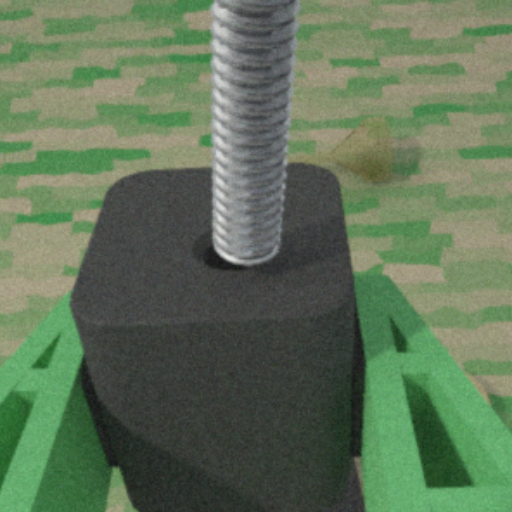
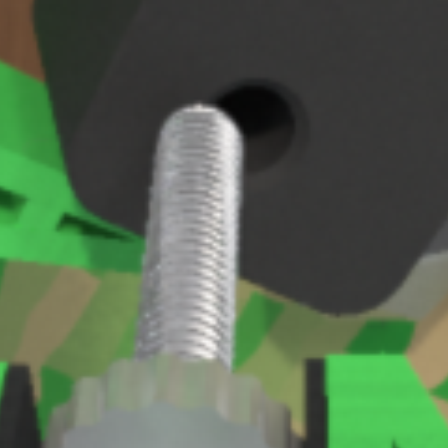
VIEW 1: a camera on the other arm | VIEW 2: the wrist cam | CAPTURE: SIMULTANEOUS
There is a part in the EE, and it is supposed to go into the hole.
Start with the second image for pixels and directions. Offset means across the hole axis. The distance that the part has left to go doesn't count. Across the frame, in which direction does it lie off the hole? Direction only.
left
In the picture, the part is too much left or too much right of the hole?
Too much left
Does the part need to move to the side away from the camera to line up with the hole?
Yes
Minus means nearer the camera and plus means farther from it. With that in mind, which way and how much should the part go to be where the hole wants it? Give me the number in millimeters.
+2 mm
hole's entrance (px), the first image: (237, 245)
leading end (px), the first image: (246, 244)
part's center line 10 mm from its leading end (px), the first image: (250, 143)
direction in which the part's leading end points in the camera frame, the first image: [-0.08, 0.59, 0.80]
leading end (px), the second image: (200, 143)
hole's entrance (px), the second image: (251, 136)
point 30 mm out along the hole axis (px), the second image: (348, 376)
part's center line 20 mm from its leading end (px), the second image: (187, 304)
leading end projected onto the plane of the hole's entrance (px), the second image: (194, 127)
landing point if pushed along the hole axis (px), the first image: (248, 268)
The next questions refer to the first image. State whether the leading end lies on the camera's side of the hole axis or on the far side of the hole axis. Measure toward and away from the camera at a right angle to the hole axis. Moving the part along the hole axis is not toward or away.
camera's side
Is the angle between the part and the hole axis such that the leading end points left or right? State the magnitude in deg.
6 degrees left
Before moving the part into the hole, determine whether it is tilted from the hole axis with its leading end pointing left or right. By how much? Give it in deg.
6 degrees left
